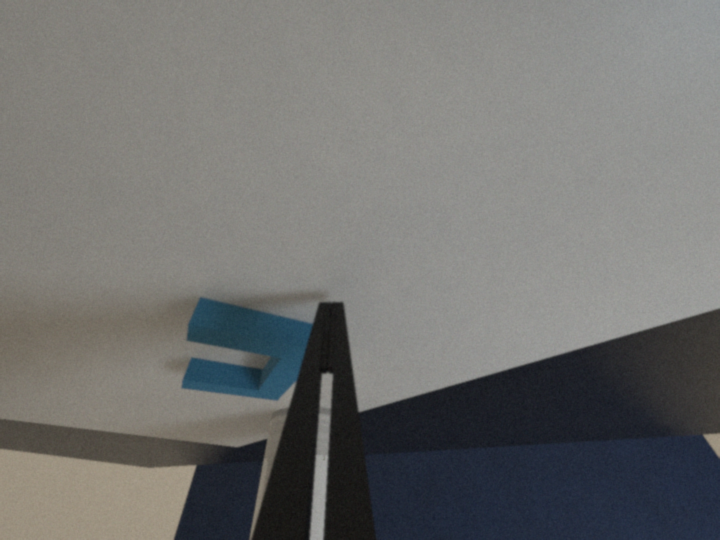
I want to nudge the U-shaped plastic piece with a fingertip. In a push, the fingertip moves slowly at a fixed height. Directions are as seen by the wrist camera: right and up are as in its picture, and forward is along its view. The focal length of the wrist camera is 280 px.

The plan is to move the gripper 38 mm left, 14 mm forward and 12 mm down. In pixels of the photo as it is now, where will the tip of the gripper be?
(246, 329)

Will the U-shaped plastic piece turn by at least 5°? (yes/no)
yes
